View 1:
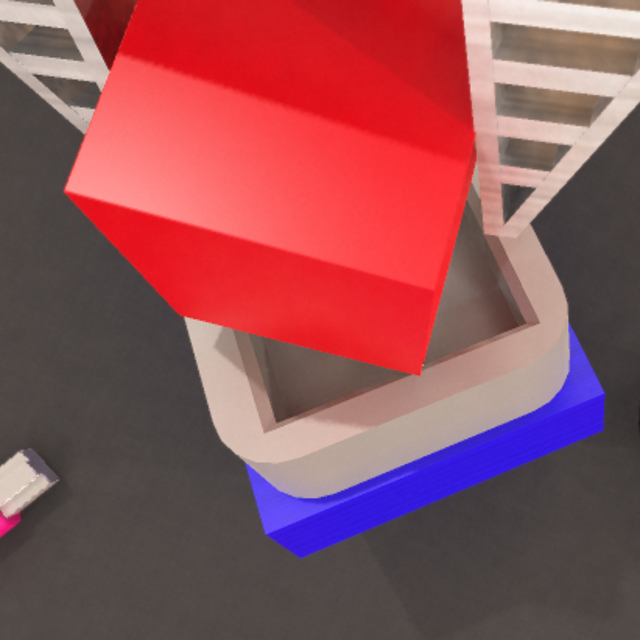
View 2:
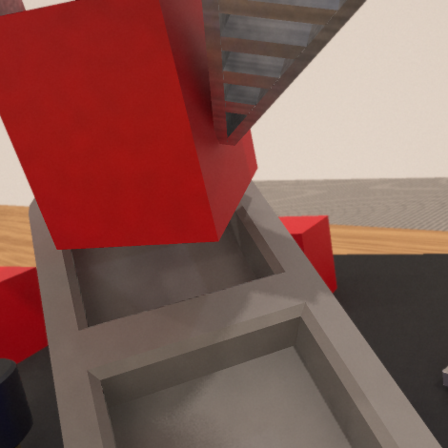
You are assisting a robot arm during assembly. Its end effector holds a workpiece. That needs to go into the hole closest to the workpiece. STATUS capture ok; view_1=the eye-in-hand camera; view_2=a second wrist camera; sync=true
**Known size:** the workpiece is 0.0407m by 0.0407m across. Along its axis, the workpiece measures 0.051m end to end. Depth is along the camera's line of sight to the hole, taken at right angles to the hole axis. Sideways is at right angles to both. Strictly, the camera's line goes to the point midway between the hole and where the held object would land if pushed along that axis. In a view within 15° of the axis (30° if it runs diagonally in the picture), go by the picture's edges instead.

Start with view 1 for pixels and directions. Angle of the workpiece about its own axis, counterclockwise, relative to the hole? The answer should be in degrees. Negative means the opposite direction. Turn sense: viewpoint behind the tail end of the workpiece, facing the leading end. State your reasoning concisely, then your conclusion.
Across its leading end, its midline runs from (217, 205) to (448, 268)
Matched to the hole, that would run from (218, 273) to (444, 203)
So it's rolled about 35° clockwise
Answer: -35

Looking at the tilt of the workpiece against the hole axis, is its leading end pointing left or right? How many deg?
left, 6 degrees

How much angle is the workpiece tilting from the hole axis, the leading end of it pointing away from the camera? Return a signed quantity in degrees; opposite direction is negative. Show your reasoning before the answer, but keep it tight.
If it were straight, the workpiece would be seen about 38° from end-on
It's seen about 21° from end-on
Its tail end leans 38 - 21 = 17° closer to the camera, so its leading end points farther from the camera
Answer: 17
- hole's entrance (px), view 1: (360, 263)
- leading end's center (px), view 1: (335, 237)
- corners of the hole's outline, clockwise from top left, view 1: (209, 213), (435, 131), (525, 318), (272, 419)
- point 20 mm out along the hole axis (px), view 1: (329, 197)
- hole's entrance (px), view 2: (160, 232)
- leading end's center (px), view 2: (166, 205)
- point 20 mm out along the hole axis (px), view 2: (154, 171)
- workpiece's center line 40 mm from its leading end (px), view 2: (119, 45)
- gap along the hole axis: 9.1 mm
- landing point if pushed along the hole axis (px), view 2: (168, 232)
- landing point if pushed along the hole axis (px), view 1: (348, 265)

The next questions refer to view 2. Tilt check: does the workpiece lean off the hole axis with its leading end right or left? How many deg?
right, 10 degrees
